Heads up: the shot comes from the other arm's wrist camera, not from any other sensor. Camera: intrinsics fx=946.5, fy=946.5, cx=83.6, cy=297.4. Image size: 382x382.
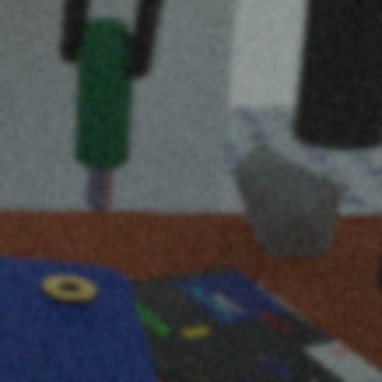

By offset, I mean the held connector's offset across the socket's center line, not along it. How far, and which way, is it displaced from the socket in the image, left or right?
3.7 mm right

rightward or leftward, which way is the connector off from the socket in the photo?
rightward

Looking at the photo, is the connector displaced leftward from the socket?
No

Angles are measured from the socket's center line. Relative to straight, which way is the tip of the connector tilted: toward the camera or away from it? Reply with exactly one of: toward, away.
away

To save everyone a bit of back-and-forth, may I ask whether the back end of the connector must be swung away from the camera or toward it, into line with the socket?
Away

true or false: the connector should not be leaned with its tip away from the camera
true

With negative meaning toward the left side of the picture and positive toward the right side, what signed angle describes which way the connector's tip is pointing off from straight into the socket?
+5°
